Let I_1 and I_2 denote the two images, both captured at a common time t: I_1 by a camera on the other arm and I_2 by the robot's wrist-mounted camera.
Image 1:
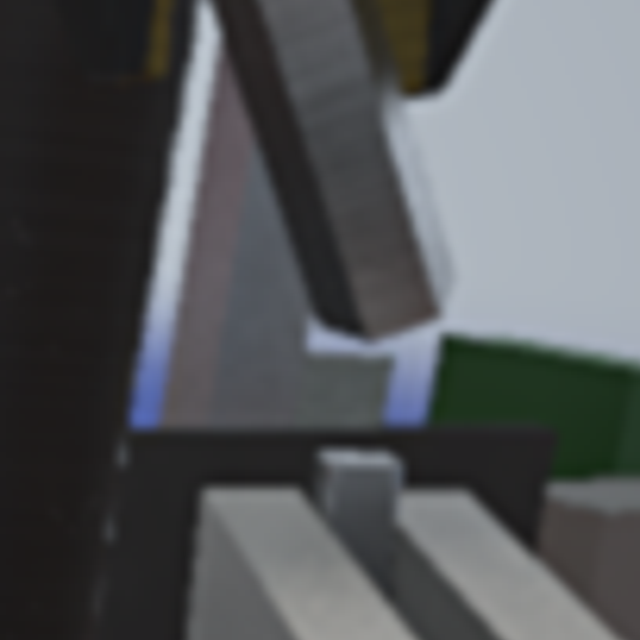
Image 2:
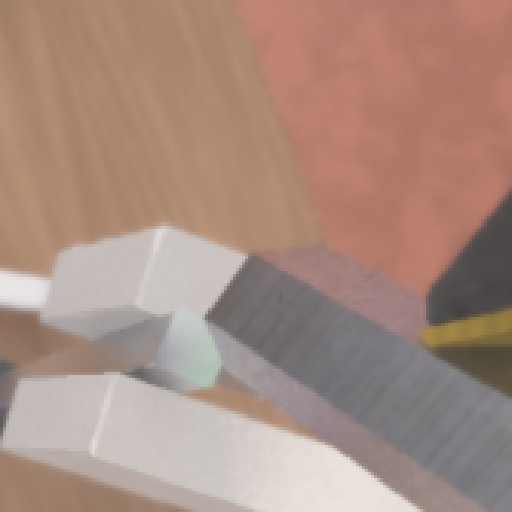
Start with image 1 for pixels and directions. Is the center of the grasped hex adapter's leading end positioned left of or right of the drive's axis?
right

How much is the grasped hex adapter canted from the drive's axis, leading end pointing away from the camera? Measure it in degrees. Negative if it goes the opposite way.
30

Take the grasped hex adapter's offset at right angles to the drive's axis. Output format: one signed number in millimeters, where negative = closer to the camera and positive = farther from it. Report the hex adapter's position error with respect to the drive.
1.0

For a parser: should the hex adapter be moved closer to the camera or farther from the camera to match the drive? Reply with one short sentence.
It should be moved closer to the camera.

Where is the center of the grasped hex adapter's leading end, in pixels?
[387, 306]

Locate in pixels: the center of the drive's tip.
[358, 458]

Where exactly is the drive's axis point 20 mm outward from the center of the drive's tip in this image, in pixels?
[377, 241]

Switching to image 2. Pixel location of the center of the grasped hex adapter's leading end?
[269, 306]

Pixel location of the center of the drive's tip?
[194, 347]

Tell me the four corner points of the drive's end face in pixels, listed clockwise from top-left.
[178, 306], [236, 331], [210, 389], [152, 363]

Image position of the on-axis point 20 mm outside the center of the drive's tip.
[306, 315]

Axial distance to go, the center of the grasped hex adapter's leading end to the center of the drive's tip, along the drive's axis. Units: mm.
14.1 mm

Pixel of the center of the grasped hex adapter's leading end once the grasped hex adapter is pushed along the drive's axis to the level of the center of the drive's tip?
[194, 330]

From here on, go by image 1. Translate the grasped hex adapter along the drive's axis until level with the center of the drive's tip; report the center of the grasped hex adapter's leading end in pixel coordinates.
[374, 458]
